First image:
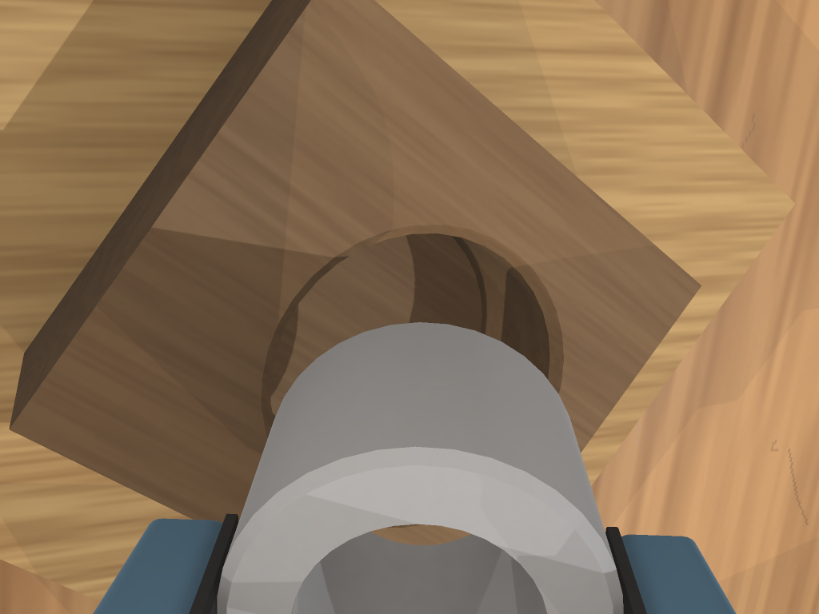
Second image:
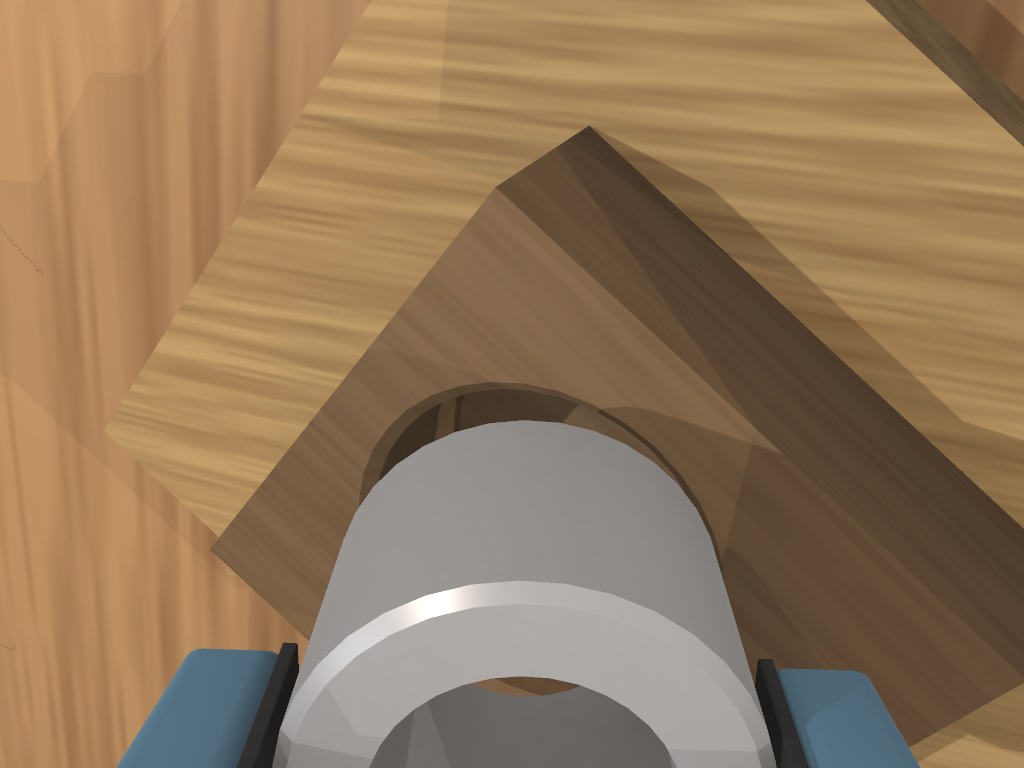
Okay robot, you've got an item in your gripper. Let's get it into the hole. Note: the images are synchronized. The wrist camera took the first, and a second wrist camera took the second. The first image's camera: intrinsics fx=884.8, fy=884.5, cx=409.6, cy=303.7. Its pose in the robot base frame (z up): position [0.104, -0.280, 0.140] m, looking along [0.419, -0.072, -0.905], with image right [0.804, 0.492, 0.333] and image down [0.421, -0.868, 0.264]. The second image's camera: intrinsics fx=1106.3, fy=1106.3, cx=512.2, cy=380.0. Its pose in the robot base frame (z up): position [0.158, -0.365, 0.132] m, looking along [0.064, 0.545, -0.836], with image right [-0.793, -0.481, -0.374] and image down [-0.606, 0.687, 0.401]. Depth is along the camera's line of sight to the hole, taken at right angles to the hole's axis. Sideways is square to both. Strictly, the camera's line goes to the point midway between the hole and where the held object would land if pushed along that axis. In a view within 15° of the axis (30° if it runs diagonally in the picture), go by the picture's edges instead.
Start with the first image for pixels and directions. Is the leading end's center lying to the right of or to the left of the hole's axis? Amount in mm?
Left, 4.1 mm
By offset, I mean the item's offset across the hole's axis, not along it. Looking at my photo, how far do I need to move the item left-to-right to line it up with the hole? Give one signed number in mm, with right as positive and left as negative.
+4.1 mm
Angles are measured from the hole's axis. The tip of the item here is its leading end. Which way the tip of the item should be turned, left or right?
It should be turned to the left.
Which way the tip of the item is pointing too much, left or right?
It points too much to the right.
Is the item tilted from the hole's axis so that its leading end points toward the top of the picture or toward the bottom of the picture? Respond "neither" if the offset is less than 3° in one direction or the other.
Up
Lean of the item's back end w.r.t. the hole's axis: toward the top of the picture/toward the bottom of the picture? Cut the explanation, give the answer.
Down
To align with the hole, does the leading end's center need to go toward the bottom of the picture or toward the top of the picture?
Up
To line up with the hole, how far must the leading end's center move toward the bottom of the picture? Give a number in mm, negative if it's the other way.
-4.7
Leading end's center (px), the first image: (422,464)
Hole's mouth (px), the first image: (421,382)
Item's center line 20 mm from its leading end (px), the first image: (419,587)
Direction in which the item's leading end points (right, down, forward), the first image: [0.02, -0.36, 0.93]
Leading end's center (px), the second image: (527,596)
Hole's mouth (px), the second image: (530,560)
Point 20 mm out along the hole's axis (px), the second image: (443,690)
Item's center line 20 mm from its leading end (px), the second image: (524,752)
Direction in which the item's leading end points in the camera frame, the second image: [0.02, -0.36, 0.93]
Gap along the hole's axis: 11.4 mm
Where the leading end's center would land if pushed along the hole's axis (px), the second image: (570,528)
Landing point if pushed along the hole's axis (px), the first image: (388,423)
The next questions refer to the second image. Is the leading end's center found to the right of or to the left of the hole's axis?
Right
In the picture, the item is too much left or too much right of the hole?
Too much right
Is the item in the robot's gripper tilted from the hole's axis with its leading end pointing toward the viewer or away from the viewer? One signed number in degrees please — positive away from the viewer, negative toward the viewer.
14
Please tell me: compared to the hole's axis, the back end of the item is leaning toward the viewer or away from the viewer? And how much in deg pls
Toward, 14°
